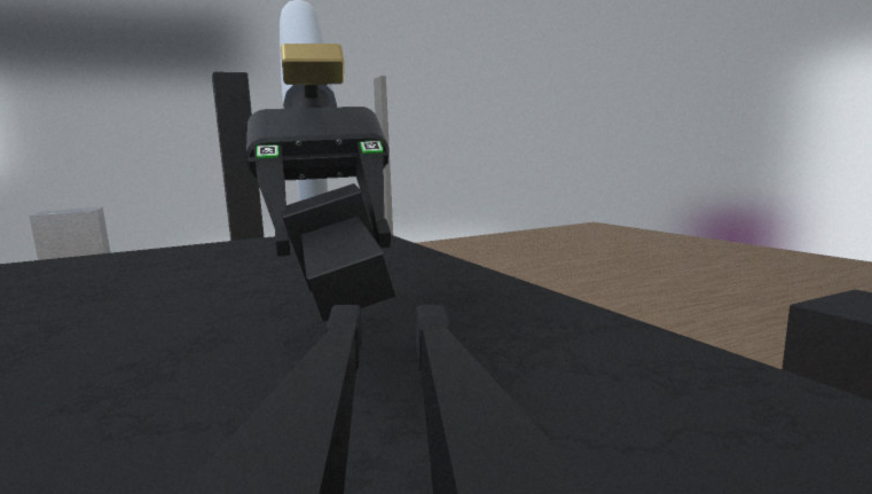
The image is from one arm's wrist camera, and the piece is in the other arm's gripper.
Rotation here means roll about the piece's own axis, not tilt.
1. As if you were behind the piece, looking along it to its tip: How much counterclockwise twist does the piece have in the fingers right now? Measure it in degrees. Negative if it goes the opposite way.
-15

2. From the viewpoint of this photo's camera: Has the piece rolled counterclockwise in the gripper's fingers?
yes

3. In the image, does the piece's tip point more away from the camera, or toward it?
toward
